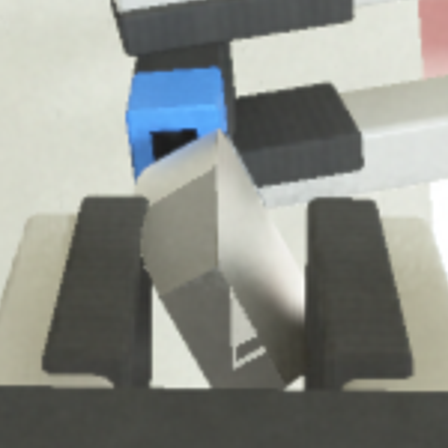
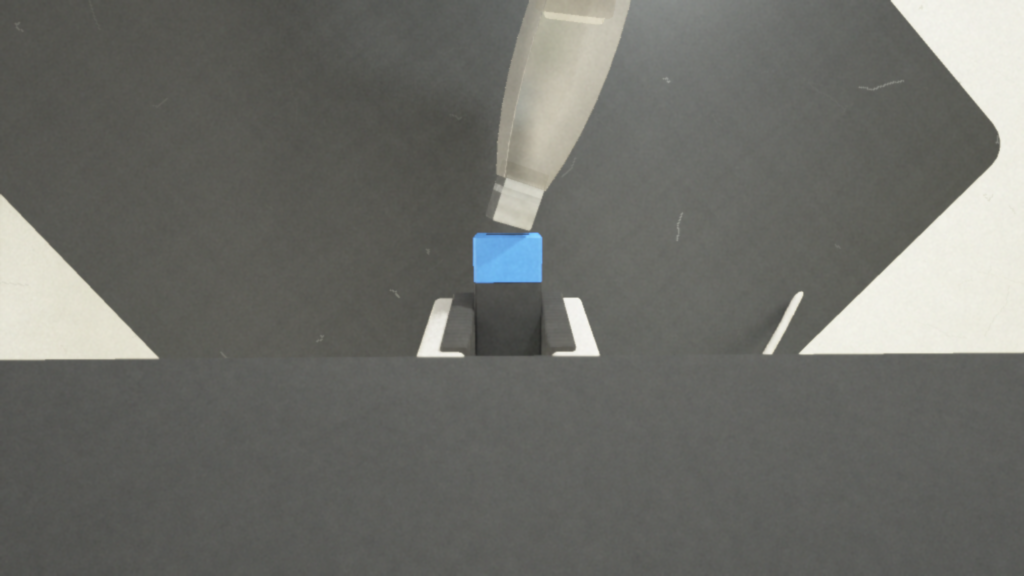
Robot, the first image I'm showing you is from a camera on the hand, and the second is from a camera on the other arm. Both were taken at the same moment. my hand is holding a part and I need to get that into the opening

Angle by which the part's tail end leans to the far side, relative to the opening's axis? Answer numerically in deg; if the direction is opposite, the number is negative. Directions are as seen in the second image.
-3

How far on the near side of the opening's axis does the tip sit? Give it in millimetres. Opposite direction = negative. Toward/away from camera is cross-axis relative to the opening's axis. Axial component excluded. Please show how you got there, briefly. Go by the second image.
The second image: tip at [507, 223], opening at [507, 234]
The first image: tip at [226, 175], opening at [178, 167]
Let g be the gap along the axis, d the offset away from the second image's camera, and s the offset to the right in the second image
s ≈ 0.0 mm
In the second image it looks 2.1 mm out along the axis: 1.0 g + 0.07 d = 2.1
In the first image it looks 4.9 mm across the axis (right is positive): -0.98 d - 0.2 s = 4.9
Solving: g = 2.4 mm, d = -5.0 mm
Answer: +5.0

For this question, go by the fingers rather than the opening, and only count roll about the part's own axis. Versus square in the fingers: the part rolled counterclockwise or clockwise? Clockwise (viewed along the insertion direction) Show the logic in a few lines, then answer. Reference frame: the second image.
Across its tip, its midline runs from [489, 218] to [524, 228]
Square in the fingers, that would run from [488, 216] to [526, 229]
So it's rolled about 30° counterclockwise
Answer: Counterclockwise

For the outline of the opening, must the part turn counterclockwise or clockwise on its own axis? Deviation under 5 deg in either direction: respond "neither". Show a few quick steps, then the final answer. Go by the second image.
Across its tip, its midline runs from [489, 218] to [524, 228]
Matched to the opening, that would run from [488, 216] to [526, 229]
So it's rolled about 24° counterclockwise
Answer: Clockwise

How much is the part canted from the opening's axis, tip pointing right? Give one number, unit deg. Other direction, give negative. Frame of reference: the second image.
-19
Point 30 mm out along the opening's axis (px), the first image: [160, 333]
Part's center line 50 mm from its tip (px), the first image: [224, 298]
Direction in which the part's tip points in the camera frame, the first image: [0.03, -0.15, 0.99]
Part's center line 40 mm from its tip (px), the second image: [577, 10]
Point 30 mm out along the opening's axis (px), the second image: [506, 80]
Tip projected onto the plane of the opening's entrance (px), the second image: [507, 236]
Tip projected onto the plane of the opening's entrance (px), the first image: [227, 164]

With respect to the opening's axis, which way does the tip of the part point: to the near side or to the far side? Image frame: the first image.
Far side
